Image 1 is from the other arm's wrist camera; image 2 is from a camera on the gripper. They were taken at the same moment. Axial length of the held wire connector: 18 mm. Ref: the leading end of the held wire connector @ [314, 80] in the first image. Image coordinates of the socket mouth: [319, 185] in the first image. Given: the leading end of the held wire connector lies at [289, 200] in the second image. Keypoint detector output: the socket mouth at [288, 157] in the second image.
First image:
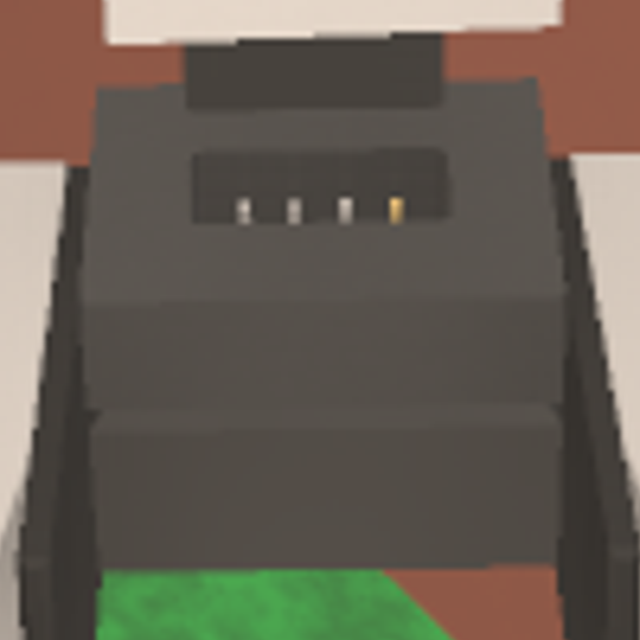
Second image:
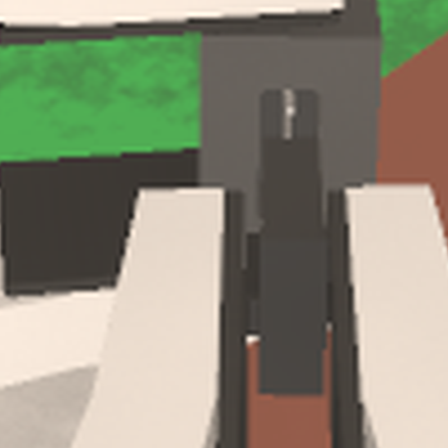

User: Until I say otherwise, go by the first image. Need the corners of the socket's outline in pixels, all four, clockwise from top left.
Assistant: [190, 151], [447, 147], [453, 220], [187, 224]
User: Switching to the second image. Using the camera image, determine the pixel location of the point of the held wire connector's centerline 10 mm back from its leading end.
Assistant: [291, 262]
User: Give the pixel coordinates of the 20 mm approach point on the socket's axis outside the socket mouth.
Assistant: [291, 276]
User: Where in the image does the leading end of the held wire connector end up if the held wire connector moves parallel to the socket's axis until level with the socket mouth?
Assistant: [288, 155]
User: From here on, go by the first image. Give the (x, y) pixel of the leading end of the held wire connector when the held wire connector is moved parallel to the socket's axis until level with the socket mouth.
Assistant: [316, 185]
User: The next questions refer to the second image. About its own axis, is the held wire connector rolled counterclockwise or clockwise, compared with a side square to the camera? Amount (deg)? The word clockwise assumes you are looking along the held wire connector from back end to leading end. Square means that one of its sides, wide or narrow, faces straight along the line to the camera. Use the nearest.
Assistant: 3 degrees clockwise
